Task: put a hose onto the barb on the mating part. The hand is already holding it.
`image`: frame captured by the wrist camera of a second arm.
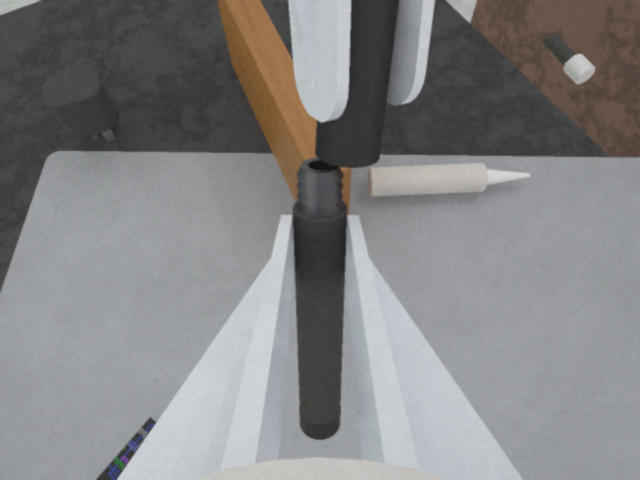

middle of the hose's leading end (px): (347, 155)
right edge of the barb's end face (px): (338, 165)
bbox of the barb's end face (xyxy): [301, 157, 338, 173]
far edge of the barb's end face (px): (320, 157)
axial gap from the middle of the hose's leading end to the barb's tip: 2 mm
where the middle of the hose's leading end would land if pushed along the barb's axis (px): (347, 162)

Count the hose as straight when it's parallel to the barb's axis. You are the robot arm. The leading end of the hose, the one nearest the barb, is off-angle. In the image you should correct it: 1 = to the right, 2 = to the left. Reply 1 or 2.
1

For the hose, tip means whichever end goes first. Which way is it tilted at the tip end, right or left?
left

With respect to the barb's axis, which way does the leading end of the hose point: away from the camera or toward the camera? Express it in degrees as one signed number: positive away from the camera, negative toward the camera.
-2

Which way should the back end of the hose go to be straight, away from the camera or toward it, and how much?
Toward the camera, 2 degrees.

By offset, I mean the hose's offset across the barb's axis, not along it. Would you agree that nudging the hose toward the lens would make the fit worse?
No
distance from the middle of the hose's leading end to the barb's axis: 8 mm
